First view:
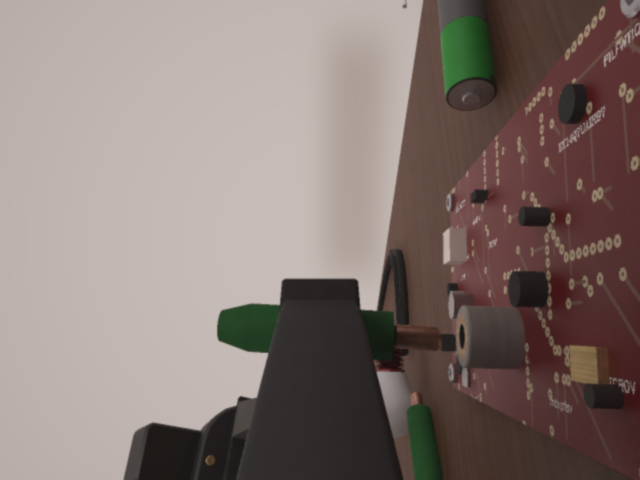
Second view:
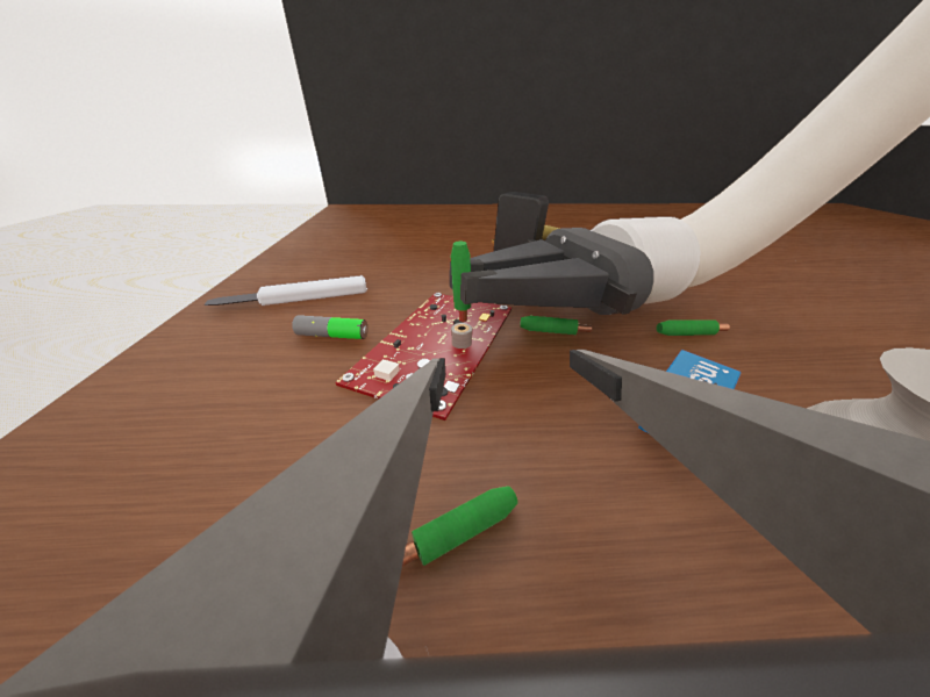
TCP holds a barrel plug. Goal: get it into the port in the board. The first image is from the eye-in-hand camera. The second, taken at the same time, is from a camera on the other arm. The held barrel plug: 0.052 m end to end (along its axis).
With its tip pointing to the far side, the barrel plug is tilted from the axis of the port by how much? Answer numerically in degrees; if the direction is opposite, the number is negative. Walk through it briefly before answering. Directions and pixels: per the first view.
Tip at [440, 339]
50 mm back along its center line: [228, 326]
If it were straight, that would be at [226, 332]
The difference has a component of 1.7 px to the far side
At about 0.88 px/mm, that's 1.7 / 0.88 = 1.9 mm
Its back end leans asin(1.9 / 50) = 2° that way, so its tip points to the near side
=> -2
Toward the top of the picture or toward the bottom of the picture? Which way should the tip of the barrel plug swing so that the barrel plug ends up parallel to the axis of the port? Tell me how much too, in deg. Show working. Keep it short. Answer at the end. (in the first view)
Tip at [440, 339]
50 mm back along its center line: [228, 326]
If it were straight, that would be at [226, 332]
The difference has a component of 7.0 px toward the top of the picture
At about 4.28 px/mm, that's 7.0 / 4.28 = 1.6 mm
Its back end leans asin(1.6 / 50) = 2° that way, so its tip points toward the bottom of the picture
=> 2° up
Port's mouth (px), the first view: [462, 336]
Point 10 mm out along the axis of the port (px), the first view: [419, 335]
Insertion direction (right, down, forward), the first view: [1.00, 0.02, -0.04]
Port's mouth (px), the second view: [461, 328]
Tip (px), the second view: [463, 320]
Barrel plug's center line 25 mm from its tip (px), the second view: [461, 286]
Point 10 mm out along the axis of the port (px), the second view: [461, 315]
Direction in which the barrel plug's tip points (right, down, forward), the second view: [0.04, 0.80, 0.60]
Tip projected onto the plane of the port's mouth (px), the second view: [463, 327]
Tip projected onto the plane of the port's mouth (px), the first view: [463, 339]
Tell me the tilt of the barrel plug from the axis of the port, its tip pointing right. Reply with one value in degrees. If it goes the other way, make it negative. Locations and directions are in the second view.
3
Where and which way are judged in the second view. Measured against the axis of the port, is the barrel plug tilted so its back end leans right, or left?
Left
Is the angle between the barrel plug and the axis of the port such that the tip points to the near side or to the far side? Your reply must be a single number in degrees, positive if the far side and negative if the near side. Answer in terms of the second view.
1
